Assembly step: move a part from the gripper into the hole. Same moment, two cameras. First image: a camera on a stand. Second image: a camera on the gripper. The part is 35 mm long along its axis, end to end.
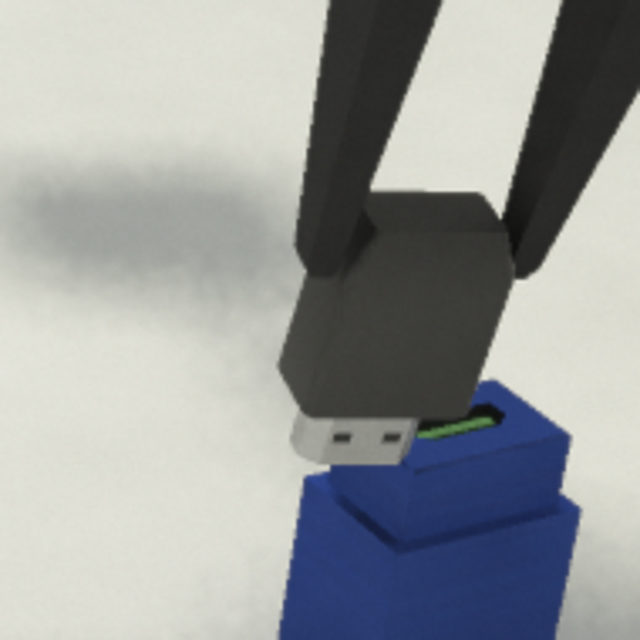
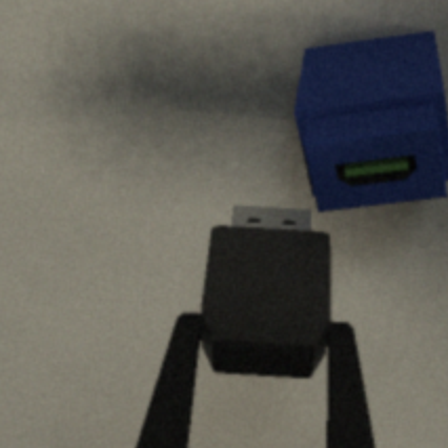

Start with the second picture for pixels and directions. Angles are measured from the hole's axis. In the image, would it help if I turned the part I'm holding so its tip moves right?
Yes
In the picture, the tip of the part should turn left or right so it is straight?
right
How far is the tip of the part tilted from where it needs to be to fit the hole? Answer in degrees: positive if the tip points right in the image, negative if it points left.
-4°
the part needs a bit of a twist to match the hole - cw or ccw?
ccw
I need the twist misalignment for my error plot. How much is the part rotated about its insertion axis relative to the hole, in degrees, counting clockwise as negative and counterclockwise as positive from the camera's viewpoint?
-15°
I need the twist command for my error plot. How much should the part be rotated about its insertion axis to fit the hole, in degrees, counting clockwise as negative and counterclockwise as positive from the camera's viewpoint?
15°
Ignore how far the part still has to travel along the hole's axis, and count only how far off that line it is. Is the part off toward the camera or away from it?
away
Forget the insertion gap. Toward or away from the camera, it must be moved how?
Toward the camera
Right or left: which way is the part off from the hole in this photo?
It's off to the left.
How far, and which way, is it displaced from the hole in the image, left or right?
18.0 mm left
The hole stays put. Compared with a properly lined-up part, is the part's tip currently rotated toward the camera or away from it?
The tip is rotated 8° toward the camera.
